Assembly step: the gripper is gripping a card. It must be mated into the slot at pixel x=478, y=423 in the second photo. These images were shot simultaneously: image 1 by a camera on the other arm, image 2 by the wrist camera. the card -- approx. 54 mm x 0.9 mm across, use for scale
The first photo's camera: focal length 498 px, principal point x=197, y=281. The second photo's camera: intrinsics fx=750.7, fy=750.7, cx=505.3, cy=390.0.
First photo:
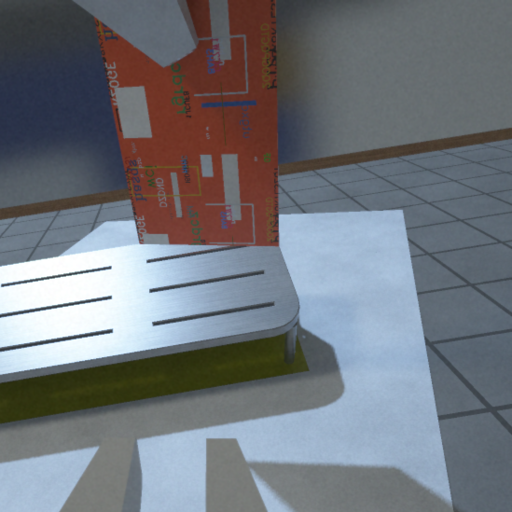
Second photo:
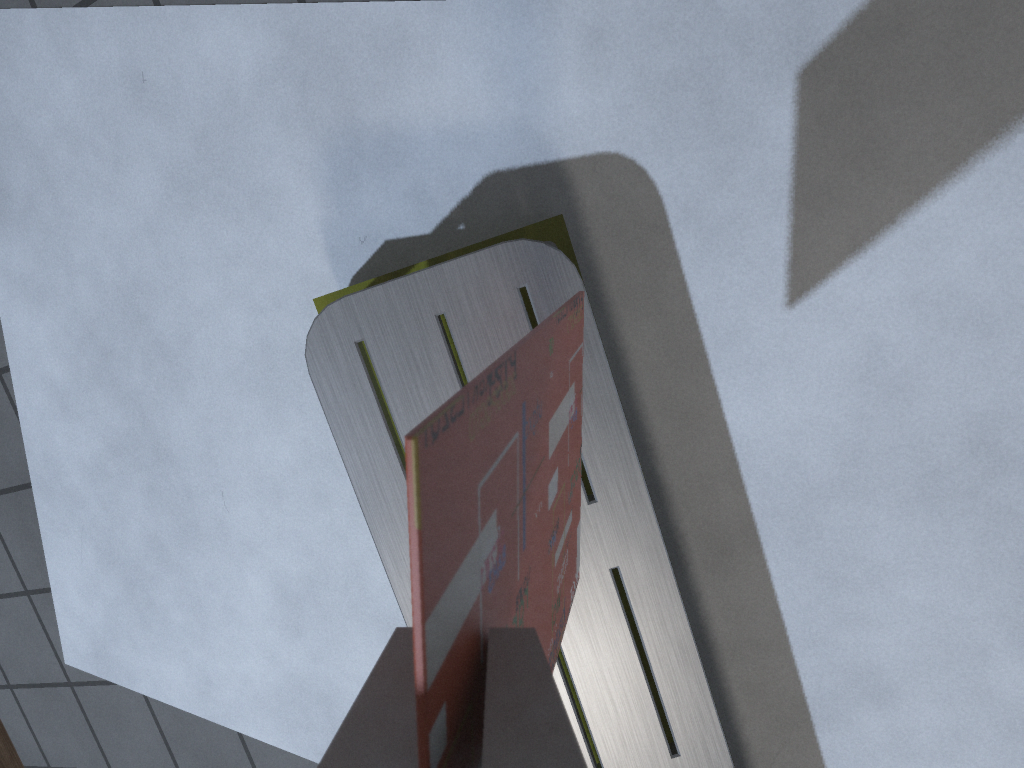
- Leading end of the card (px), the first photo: x=207, y=245
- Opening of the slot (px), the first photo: x=207, y=281
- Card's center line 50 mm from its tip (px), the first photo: x=192, y=111
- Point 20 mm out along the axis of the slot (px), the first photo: x=203, y=250
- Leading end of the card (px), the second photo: x=579, y=440
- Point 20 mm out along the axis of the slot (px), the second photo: x=473, y=444
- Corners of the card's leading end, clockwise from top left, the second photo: x=579, y=299, x=584, y=299, x=579, y=570, x=575, y=570
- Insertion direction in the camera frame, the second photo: [0.02, -0.19, 0.98]
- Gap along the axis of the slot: 43.5 mm
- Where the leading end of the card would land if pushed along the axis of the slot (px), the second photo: x=565, y=394
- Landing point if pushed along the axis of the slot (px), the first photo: x=215, y=316
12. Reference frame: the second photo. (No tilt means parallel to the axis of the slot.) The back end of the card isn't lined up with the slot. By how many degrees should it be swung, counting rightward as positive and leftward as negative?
+12°
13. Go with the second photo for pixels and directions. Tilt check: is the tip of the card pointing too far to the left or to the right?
right
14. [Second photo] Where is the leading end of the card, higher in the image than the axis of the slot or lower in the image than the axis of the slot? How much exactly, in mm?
Higher, 7.2 mm
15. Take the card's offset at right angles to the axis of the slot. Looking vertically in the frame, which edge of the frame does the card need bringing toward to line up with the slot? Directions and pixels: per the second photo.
The bottom edge
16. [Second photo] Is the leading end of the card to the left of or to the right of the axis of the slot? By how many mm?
Right, 20.7 mm
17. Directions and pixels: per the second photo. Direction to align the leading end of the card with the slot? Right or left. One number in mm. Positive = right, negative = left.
-20.7
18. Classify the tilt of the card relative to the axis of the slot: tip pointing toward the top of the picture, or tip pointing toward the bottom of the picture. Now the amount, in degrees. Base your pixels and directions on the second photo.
Up, 3°
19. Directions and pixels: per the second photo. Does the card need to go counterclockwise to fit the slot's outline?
Yes
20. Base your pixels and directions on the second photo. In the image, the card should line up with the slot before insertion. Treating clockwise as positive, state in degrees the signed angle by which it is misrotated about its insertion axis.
+18°
